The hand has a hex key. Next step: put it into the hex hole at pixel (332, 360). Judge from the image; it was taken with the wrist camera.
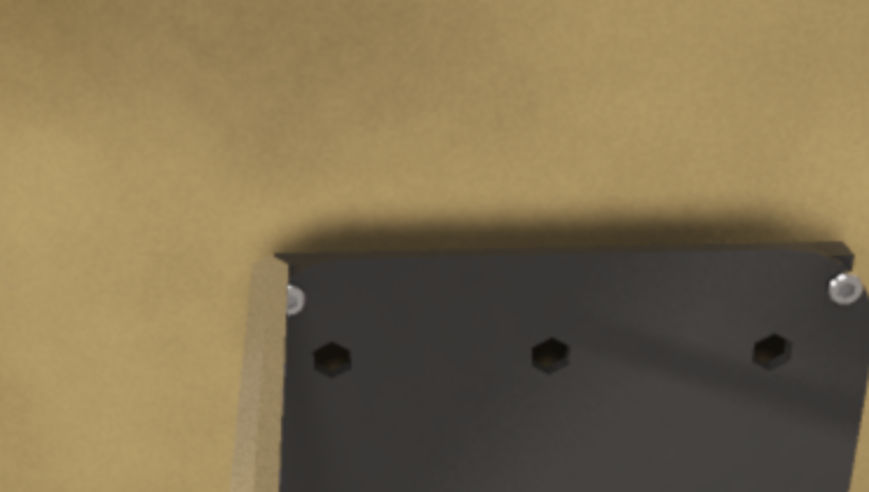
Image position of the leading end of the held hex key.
[270, 272]
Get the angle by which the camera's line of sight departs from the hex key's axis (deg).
28.2°
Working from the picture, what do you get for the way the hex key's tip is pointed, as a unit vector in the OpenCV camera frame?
[0.05, -0.40, 0.92]
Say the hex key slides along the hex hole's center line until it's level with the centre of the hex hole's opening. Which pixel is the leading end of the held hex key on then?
[270, 234]
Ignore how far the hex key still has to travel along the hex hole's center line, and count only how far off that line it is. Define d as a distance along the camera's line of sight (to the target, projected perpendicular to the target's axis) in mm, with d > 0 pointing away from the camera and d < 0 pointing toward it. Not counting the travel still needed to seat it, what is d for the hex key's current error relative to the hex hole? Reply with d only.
-19
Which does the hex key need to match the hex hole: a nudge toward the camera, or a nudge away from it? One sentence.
It needs a nudge away from the camera.
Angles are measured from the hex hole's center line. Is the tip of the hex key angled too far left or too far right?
Too far right
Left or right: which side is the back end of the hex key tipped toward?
Left
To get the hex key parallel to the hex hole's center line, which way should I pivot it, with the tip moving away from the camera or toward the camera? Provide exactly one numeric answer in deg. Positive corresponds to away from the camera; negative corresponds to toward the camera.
1.0
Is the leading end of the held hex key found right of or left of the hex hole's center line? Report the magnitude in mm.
Left, 8 mm
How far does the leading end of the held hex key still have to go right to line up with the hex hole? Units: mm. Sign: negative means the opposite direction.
8
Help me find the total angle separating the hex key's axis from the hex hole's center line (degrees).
1.9°
